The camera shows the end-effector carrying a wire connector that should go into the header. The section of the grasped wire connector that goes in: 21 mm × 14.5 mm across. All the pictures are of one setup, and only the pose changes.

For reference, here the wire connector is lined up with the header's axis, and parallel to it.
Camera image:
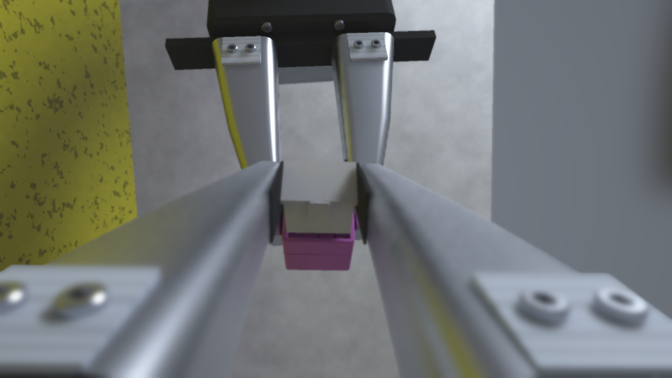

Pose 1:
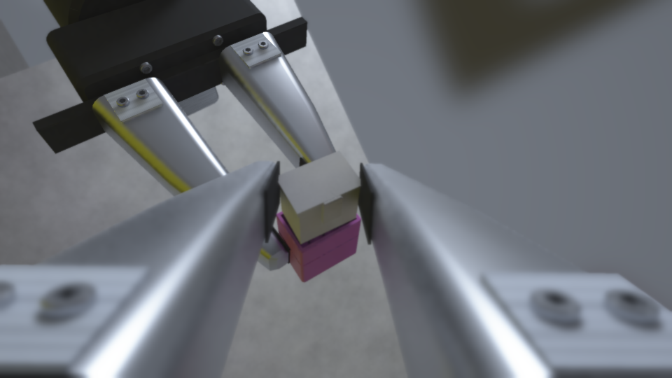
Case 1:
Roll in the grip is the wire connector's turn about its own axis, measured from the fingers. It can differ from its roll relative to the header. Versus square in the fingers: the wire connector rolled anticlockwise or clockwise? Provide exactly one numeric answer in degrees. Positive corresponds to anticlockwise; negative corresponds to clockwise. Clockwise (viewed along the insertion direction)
29.4

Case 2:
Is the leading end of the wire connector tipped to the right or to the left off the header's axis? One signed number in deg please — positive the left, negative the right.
0.5

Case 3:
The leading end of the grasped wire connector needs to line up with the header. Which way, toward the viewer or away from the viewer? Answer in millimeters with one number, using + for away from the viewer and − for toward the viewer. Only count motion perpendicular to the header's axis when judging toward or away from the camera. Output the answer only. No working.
0.0

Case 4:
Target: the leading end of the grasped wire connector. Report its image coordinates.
[318, 214]

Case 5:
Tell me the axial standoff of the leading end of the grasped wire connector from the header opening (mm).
1.5 mm

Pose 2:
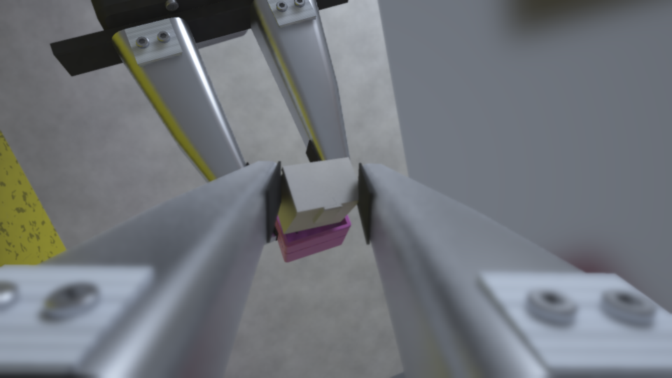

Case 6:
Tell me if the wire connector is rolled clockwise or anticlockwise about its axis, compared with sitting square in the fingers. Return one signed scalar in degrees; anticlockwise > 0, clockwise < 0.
20.1

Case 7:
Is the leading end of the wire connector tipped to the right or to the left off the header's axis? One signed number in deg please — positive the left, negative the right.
12.1

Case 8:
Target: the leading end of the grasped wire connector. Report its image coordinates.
[306, 208]

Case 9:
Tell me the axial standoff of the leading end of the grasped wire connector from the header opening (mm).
3.8 mm

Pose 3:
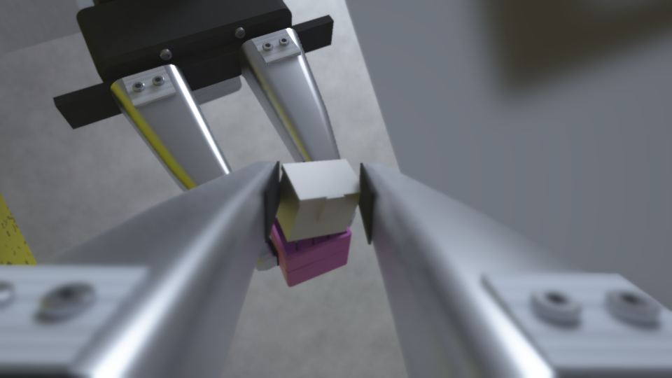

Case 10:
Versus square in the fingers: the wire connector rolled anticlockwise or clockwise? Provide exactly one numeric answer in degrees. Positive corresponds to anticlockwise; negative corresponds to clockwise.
24.6

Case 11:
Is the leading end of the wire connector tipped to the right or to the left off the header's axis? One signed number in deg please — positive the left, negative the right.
14.7

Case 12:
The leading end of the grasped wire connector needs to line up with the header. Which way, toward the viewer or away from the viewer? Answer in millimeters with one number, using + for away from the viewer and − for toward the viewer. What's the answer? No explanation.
0.1

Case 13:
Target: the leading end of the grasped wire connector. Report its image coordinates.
[308, 220]

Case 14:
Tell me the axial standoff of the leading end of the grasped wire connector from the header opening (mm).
3.8 mm

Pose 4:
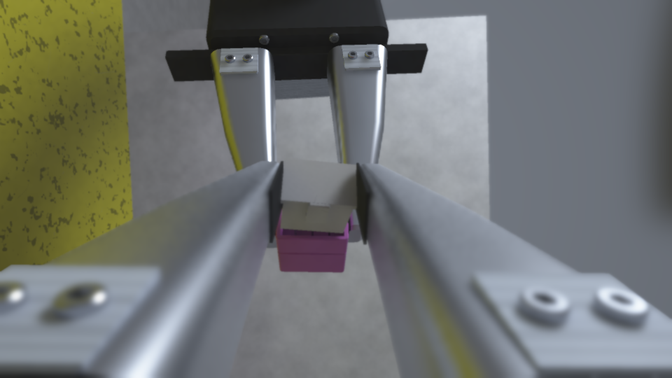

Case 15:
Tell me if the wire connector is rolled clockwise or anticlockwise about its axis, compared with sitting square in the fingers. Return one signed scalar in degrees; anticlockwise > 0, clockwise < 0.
-0.5

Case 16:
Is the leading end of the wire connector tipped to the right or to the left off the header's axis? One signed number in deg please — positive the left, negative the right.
6.5

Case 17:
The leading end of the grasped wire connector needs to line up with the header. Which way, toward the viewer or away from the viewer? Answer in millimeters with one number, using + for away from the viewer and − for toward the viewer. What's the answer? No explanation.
-0.1

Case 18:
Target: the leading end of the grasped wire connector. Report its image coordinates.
[312, 212]

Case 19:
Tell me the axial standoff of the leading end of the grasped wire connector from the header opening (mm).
2.9 mm

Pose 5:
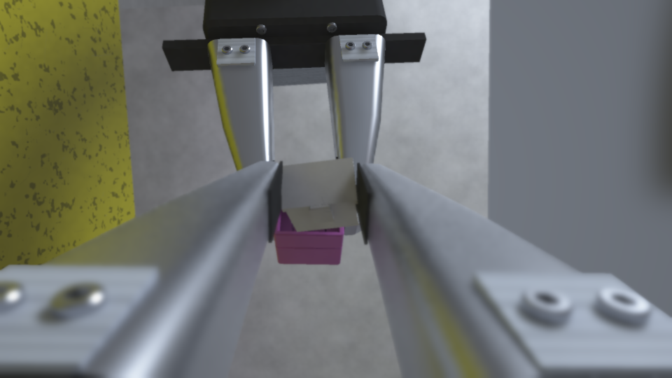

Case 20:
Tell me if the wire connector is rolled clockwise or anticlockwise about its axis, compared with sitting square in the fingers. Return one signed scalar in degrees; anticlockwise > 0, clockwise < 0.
4.1

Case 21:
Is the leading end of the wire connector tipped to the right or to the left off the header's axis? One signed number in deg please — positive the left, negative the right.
-9.1

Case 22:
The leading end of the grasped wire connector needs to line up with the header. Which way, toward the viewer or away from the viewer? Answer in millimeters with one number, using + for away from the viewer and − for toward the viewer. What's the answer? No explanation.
1.7

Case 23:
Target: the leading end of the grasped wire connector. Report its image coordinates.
[326, 209]

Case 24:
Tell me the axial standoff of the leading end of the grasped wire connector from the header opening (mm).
5.2 mm

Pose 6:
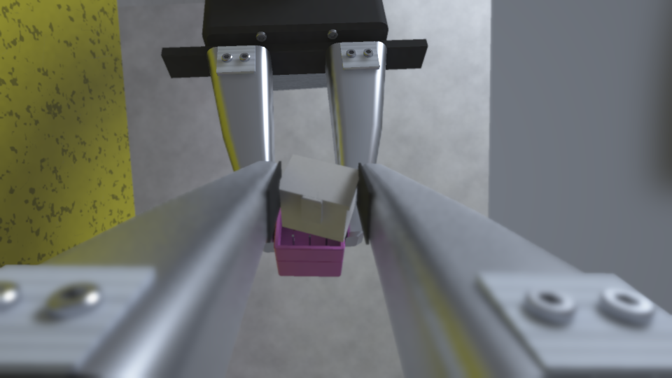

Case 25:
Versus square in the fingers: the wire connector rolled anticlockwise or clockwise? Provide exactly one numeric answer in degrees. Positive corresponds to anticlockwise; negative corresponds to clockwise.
-16.0

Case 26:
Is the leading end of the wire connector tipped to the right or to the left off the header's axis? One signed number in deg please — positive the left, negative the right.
0.2

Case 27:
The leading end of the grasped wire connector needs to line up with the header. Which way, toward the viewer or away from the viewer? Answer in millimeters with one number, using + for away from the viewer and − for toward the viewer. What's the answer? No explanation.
0.9

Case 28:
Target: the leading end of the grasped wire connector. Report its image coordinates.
[318, 217]

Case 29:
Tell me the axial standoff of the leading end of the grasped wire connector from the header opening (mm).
7.5 mm

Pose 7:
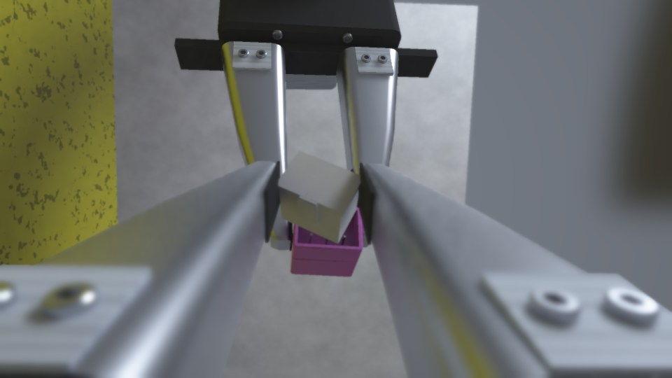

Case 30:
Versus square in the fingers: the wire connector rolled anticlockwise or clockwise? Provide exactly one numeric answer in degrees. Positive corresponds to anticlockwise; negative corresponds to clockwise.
-25.9

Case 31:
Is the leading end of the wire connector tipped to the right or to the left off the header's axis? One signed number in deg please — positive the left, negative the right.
-5.0

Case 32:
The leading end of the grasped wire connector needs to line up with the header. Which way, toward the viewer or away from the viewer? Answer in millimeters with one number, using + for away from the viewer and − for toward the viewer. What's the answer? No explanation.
1.3

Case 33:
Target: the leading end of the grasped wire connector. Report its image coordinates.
[319, 214]

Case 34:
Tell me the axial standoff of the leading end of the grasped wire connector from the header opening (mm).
8.1 mm
